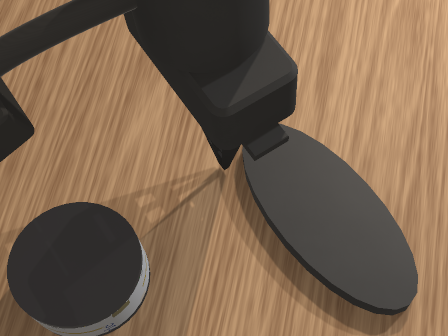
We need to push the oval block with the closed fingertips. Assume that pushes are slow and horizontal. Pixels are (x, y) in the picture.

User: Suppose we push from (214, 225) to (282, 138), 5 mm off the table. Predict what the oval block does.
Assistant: It slides, and turns clockwise by about 25° (seen from above).

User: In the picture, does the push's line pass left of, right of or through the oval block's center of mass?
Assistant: Left of it

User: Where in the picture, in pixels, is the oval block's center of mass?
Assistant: (326, 214)

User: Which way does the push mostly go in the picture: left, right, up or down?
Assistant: up
